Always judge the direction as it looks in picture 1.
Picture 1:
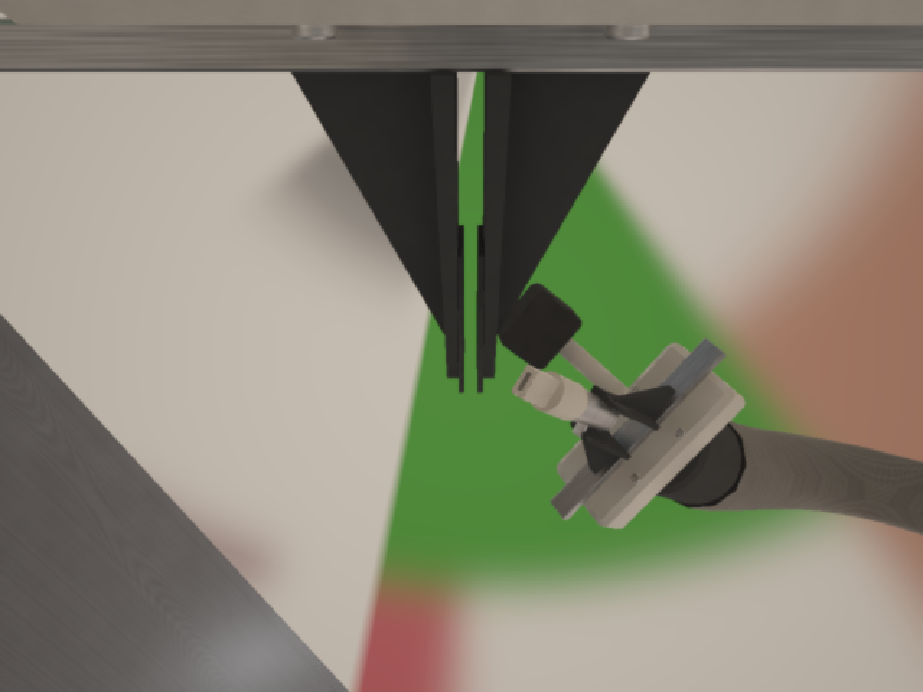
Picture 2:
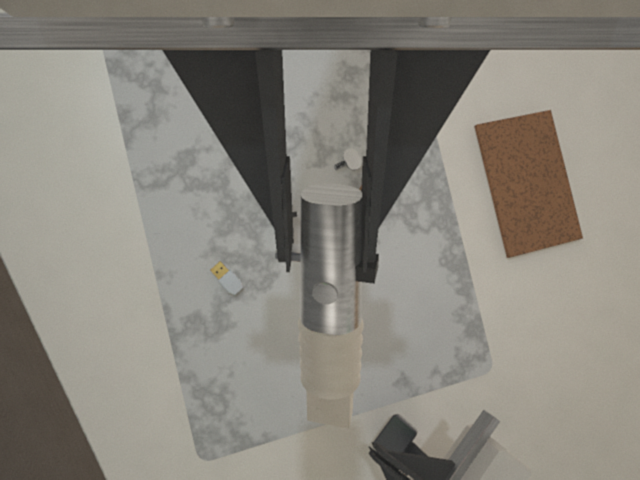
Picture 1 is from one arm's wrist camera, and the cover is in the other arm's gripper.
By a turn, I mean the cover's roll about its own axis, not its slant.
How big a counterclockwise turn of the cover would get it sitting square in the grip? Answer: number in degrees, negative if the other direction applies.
-13

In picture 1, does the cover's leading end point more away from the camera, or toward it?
toward
